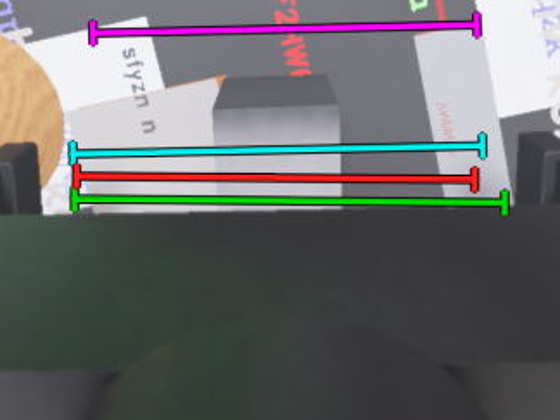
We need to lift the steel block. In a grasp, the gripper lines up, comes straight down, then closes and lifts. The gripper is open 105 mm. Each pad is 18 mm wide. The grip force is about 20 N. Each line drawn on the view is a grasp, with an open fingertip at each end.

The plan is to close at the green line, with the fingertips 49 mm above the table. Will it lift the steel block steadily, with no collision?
No
